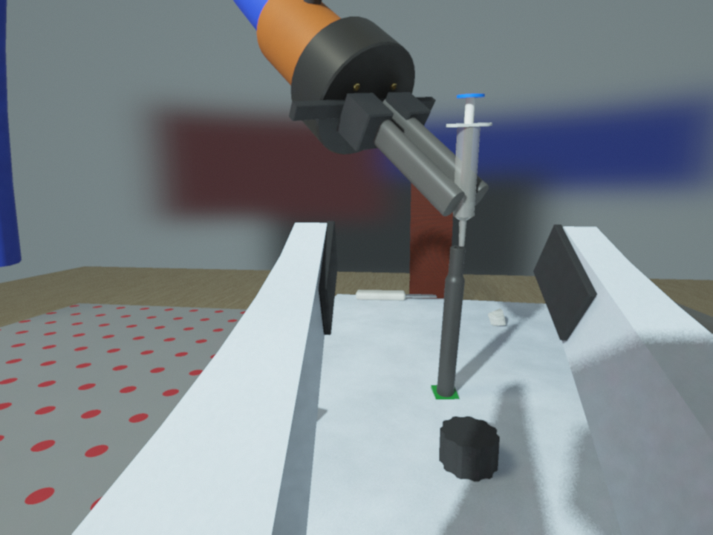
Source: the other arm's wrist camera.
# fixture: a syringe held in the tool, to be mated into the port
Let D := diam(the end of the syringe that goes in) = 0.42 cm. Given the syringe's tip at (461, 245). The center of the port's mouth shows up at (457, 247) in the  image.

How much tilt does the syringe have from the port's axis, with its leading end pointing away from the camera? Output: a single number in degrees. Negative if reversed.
1
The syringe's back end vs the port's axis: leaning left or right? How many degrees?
Left, 2 degrees
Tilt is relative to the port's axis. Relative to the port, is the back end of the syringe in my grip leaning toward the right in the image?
No
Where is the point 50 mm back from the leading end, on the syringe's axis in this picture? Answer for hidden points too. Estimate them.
(466, 163)
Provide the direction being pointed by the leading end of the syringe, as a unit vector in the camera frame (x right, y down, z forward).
[0.03, 0.94, 0.34]
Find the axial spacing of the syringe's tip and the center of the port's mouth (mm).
1.2 mm
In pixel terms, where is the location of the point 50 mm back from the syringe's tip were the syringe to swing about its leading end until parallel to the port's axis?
(469, 163)
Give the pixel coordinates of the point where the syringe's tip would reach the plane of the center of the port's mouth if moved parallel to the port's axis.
(461, 247)
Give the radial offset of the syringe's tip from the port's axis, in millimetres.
2.1 mm
